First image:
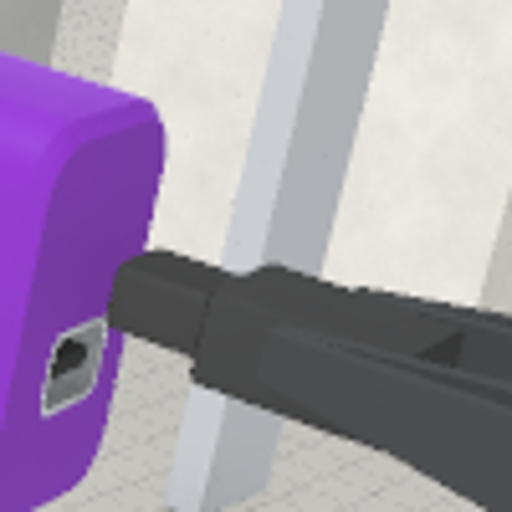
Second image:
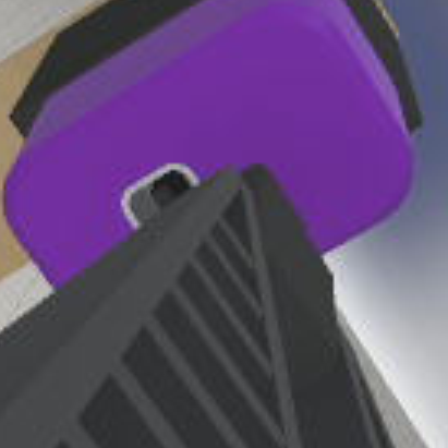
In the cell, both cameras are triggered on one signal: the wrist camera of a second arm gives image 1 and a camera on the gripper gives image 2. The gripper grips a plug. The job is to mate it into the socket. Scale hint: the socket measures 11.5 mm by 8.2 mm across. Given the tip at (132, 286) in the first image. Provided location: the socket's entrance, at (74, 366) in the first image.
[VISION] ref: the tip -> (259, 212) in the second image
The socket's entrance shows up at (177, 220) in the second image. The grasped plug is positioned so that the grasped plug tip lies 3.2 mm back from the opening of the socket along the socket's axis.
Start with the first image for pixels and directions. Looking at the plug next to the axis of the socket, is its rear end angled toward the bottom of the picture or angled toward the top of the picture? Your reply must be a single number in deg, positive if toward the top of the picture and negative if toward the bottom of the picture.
0
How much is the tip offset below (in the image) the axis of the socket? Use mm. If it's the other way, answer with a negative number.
-10.1
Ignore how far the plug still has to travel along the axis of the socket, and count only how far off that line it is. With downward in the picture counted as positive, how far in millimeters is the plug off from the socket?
-10.1 mm
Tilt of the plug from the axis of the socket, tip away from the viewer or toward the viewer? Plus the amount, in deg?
0°
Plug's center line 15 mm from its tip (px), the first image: (256, 330)
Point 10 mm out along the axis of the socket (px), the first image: (154, 396)
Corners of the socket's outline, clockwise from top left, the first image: (56, 341), (106, 320), (91, 389), (41, 412)
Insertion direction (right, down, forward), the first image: [-0.83, -0.37, 0.42]
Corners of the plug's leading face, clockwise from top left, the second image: (207, 191), (262, 158), (311, 233), (257, 264)
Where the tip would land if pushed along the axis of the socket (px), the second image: (259, 203)
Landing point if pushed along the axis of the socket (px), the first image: (106, 277)
